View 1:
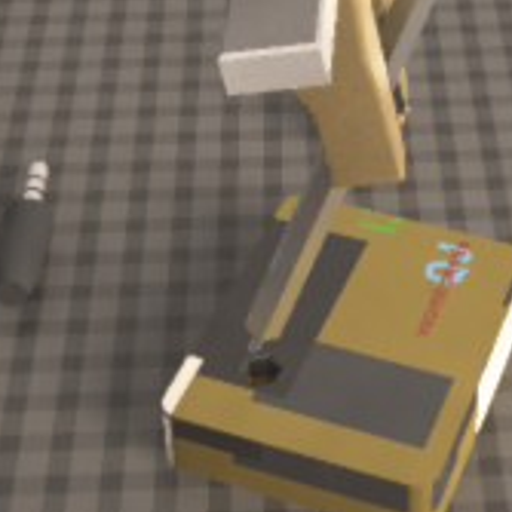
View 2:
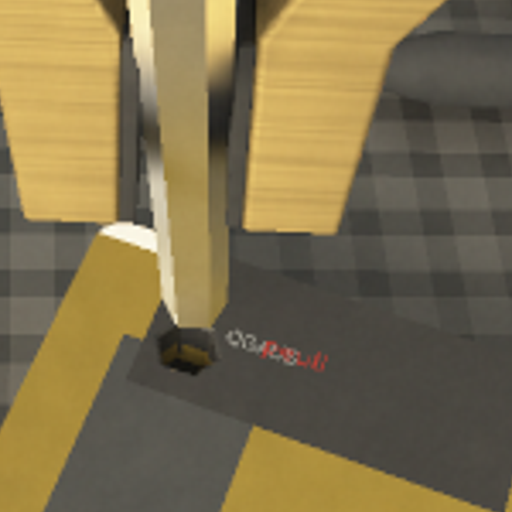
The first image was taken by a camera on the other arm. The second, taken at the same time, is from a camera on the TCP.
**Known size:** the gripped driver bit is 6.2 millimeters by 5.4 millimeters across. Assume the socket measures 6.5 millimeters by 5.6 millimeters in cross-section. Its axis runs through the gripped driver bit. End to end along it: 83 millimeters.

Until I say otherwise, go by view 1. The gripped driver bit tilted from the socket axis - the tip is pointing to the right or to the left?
Left
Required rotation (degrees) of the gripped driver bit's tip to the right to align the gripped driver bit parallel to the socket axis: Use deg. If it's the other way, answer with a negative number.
18.2
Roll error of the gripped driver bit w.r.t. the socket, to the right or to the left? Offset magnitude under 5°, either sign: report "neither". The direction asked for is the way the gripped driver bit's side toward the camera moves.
Right
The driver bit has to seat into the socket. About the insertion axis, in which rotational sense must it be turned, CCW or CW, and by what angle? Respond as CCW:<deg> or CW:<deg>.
CW:17.9
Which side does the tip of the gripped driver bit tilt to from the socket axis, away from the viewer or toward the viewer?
Away
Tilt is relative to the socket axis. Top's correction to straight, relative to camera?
7.8° away from the camera.
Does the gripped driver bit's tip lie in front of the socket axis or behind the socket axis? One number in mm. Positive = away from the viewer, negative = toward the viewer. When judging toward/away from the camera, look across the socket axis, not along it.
-0.2
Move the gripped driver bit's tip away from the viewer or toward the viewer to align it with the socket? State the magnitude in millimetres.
0.2 mm away
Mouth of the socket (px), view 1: [260, 370]
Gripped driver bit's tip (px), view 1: [262, 327]
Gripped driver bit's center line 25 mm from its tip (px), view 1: [309, 223]
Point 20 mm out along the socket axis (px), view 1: [256, 275]
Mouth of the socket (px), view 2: [187, 346]
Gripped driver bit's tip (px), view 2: [195, 301]
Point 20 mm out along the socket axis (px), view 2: [206, 232]
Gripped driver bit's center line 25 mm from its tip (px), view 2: [191, 226]
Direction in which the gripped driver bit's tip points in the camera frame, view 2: [0.03, 0.32, 0.95]
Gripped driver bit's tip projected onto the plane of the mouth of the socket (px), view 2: [186, 352]
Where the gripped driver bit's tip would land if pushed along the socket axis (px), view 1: [264, 370]
